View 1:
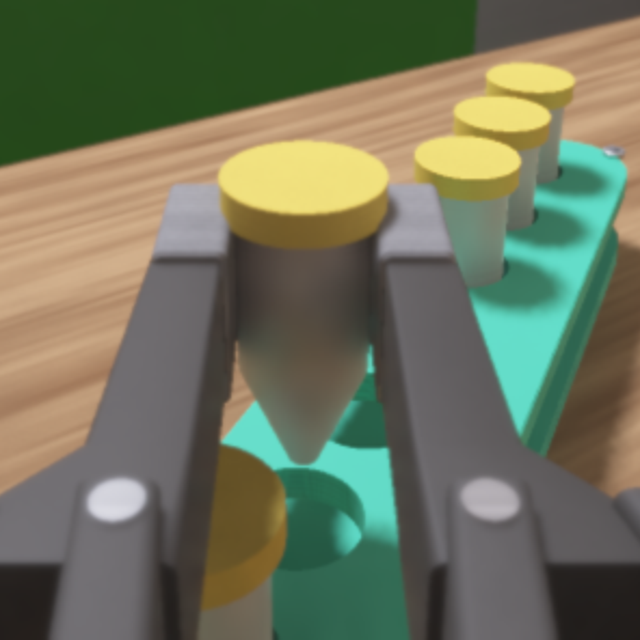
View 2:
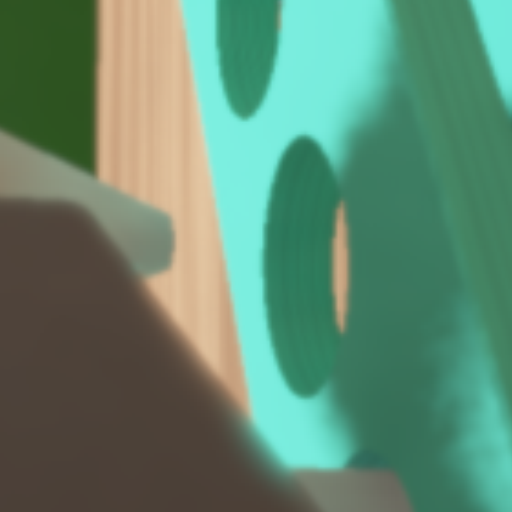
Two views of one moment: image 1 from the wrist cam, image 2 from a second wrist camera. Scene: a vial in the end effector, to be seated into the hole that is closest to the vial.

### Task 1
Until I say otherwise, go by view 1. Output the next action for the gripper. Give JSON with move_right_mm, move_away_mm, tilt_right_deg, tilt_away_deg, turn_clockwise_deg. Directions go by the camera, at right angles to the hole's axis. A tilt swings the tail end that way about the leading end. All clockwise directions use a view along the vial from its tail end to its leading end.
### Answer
{"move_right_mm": -1.2, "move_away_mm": -0.5, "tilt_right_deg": 0, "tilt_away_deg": 0, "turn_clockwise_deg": 0}
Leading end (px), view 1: (303, 455)
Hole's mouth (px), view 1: (295, 515)
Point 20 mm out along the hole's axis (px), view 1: (295, 407)
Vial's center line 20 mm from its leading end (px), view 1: (303, 341)
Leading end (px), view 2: (167, 242)
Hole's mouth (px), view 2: (301, 264)
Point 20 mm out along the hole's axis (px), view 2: (58, 252)
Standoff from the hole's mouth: 11.1 mm
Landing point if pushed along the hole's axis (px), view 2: (302, 249)
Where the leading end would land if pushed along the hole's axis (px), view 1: (303, 513)
